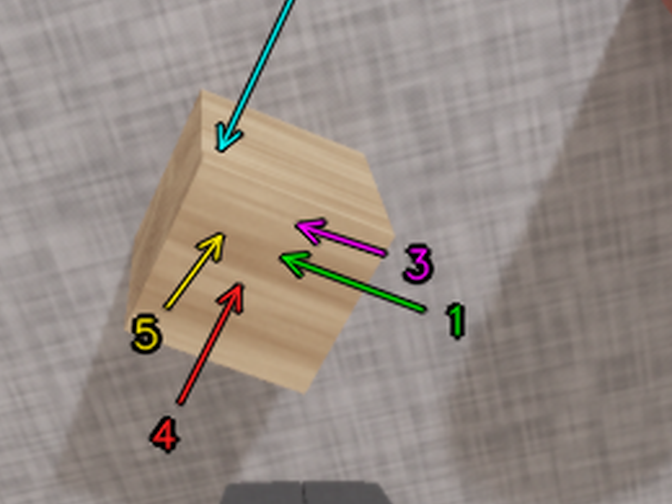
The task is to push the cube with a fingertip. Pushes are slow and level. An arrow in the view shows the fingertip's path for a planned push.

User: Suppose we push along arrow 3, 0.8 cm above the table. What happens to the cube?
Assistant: It slides along with almost no turn.
